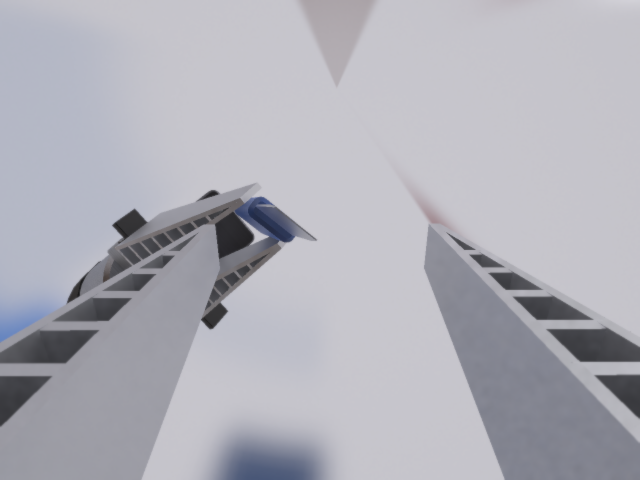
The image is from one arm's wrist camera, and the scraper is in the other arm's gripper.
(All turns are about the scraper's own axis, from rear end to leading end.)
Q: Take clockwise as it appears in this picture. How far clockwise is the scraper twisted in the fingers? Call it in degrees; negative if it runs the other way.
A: -12.7

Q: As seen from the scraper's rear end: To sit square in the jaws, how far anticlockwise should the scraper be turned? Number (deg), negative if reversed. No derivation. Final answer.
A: 12.7

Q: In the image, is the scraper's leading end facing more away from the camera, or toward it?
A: toward

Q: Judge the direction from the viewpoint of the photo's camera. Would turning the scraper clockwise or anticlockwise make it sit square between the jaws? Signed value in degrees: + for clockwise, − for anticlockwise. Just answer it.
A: 12.7

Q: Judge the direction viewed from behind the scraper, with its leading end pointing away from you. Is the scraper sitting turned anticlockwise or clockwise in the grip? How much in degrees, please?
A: 12.7° clockwise
